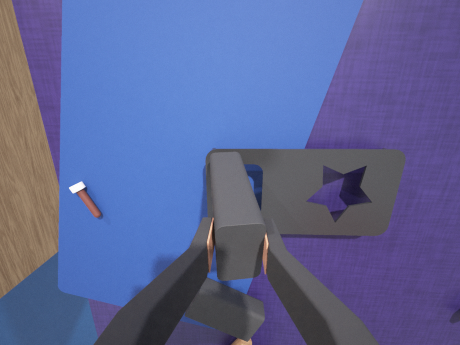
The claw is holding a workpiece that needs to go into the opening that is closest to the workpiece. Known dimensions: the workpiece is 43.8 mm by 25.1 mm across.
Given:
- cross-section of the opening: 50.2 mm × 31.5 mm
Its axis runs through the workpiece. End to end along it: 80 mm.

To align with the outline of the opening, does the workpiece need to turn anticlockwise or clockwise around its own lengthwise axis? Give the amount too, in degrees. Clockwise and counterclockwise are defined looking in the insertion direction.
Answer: 0.0°
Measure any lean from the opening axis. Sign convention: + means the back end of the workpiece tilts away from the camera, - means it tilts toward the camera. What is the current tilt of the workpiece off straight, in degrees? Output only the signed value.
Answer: +12.8
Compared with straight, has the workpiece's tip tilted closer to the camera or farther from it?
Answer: Closer to the camera.
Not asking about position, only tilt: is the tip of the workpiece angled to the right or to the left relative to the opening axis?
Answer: Left
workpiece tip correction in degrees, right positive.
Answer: 9.3
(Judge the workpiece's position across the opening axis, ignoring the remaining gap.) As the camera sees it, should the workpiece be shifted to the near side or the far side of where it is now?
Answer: the far side
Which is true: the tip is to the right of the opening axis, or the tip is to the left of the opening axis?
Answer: Left
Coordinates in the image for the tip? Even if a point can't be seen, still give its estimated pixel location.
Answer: (225,175)
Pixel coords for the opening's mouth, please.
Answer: (244,191)
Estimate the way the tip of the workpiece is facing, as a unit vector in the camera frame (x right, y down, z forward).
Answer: [-0.11, -0.51, 0.85]
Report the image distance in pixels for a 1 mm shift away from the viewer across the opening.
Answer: 1.0
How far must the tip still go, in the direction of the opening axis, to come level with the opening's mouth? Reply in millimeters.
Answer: 6.5 mm
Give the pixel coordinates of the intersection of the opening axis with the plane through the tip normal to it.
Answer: (244,194)
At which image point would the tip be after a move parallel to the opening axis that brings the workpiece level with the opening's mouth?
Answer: (225,173)
